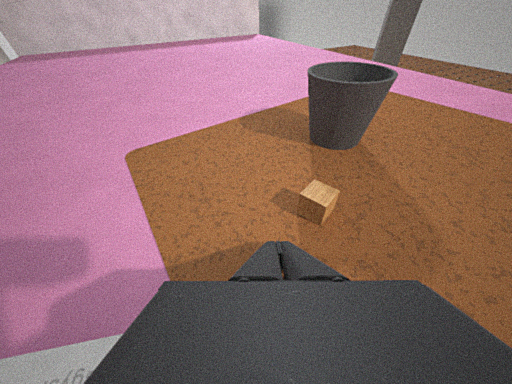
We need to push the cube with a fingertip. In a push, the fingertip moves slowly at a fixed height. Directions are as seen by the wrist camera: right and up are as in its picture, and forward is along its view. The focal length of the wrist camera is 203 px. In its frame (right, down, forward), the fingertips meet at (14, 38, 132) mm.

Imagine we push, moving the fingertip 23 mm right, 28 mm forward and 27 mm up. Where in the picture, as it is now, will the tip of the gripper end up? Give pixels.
(302, 204)

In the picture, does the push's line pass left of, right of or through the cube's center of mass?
Left of it

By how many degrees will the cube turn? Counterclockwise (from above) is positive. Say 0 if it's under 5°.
-19
